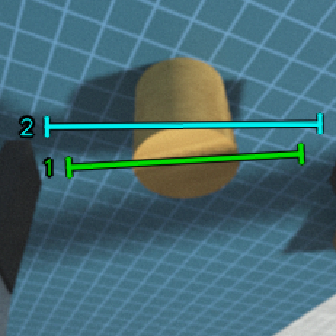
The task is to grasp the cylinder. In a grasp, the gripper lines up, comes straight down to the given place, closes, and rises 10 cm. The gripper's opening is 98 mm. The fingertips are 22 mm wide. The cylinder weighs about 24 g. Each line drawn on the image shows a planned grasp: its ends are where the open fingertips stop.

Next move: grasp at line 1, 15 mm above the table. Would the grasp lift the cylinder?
No.
